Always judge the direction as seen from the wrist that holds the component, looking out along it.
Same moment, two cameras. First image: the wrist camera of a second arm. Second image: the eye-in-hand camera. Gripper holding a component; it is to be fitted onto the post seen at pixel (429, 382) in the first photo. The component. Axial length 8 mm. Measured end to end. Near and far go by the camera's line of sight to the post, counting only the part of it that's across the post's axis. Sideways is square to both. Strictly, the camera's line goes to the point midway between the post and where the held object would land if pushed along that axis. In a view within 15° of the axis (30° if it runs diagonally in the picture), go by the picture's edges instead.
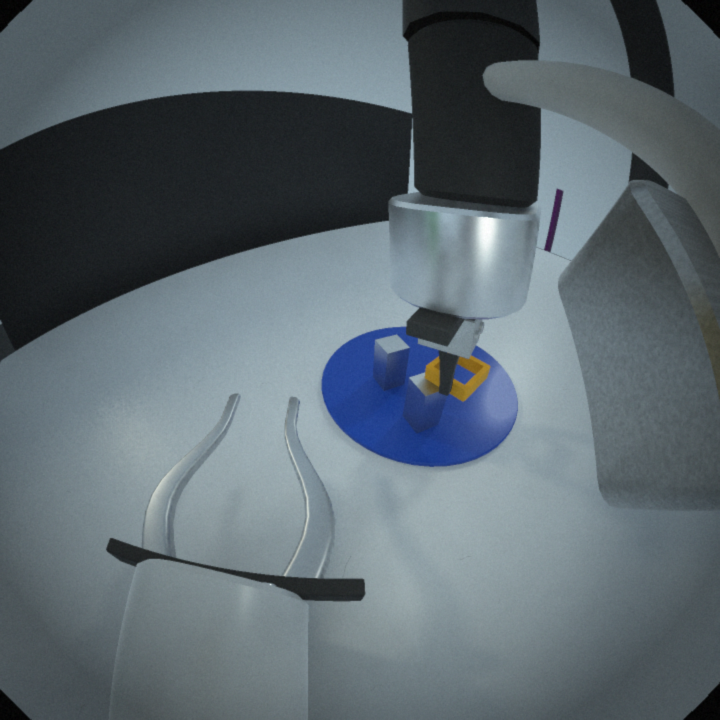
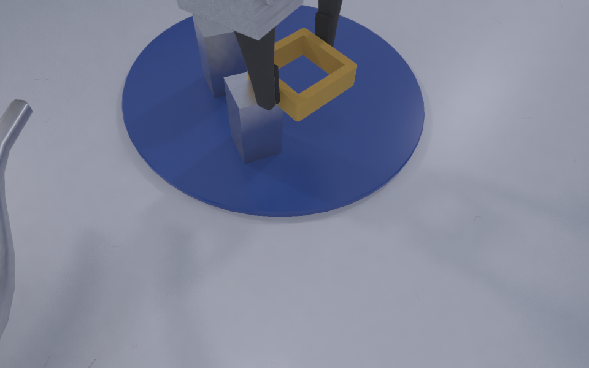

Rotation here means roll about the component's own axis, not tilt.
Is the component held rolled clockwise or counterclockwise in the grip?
clockwise
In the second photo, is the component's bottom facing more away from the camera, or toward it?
away
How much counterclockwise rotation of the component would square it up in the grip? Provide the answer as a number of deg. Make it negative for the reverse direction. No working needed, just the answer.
15
